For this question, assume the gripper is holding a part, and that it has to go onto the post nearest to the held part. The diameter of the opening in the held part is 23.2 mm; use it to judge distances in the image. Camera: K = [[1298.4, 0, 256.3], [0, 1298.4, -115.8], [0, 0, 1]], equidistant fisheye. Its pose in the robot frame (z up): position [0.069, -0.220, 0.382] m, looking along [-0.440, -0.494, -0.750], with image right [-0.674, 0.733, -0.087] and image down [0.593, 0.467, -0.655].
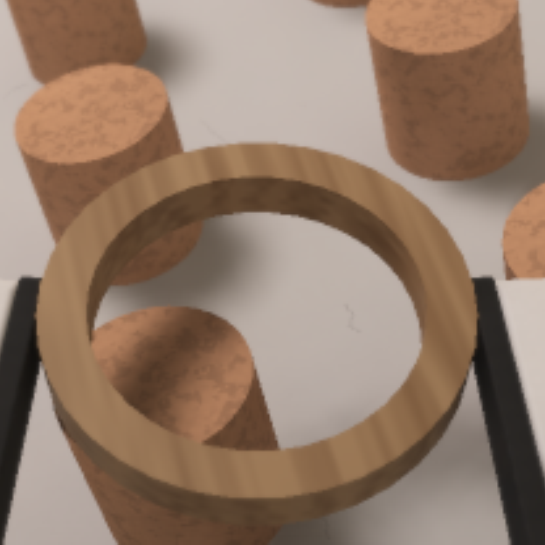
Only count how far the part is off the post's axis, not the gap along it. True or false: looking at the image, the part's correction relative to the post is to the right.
False

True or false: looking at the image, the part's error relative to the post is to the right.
True

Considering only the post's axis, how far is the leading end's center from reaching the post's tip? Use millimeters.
3.7 mm

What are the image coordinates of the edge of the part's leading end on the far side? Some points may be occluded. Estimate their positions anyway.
(206,183)

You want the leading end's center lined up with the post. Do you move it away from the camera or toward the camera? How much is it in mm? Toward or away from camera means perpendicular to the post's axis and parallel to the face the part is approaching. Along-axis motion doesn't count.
2.6 mm away

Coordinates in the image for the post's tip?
(151,379)

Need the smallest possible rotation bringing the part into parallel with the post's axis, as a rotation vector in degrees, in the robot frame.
[13, 1, 3]

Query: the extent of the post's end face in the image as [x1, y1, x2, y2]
[52, 305, 252, 460]

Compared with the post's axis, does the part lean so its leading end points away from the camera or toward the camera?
Away

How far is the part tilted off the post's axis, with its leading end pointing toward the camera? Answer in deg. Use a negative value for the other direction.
-11.2

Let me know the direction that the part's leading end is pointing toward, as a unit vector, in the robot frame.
[0.22, 0.09, -0.97]

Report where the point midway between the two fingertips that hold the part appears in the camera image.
(256,301)

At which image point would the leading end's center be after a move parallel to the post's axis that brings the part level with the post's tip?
(266,371)

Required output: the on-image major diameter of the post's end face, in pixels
204

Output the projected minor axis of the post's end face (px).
147

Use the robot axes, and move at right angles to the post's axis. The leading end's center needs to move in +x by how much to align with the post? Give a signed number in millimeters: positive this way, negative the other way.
5.9

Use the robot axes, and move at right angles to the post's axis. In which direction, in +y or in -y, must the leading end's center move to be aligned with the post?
-y

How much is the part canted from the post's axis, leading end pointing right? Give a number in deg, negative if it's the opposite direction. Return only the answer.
-8.0

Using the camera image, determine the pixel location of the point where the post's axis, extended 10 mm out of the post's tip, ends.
(117,286)

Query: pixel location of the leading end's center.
(256,337)

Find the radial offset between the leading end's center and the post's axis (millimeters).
8.5
